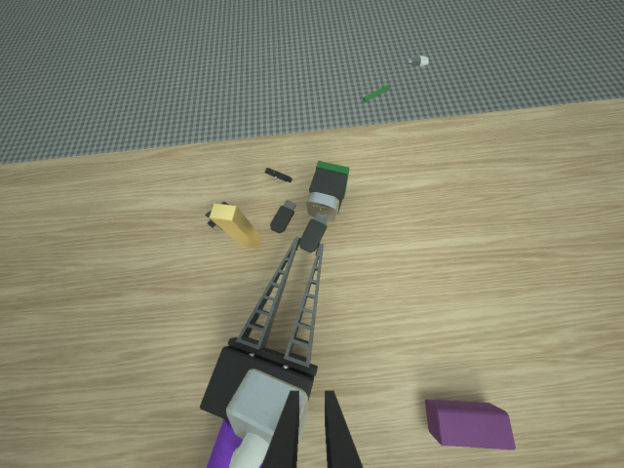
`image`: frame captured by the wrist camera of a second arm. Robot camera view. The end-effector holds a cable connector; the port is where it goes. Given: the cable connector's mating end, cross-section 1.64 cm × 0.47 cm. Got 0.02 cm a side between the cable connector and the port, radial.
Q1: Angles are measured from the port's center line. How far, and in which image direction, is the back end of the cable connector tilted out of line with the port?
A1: 8° to the left

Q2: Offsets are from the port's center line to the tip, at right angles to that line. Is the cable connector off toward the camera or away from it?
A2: away

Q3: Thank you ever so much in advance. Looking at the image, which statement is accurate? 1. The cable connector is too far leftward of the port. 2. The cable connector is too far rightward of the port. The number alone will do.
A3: 2

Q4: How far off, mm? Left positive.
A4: -5.7 mm

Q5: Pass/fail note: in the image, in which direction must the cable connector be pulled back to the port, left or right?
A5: Left
